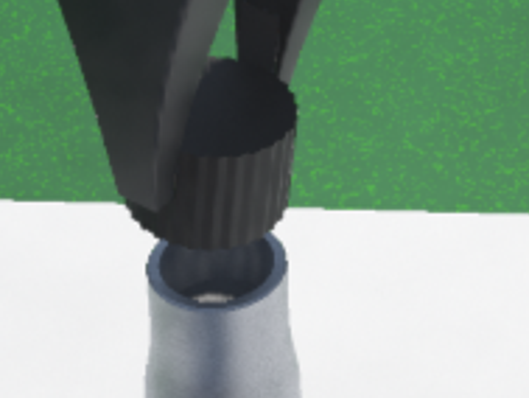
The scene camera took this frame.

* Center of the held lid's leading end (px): (206, 195)
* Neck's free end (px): (216, 261)
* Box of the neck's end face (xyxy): [148, 217, 284, 308]
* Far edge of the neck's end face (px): (214, 217)
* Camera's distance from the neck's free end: 49.4 cm
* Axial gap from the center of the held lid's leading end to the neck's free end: 19 mm
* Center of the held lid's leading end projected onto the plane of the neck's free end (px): (209, 260)
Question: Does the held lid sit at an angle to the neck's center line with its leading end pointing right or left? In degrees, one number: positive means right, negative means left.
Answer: -6
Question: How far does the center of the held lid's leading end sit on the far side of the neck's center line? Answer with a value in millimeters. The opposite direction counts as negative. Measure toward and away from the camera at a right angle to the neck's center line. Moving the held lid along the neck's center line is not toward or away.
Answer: 0
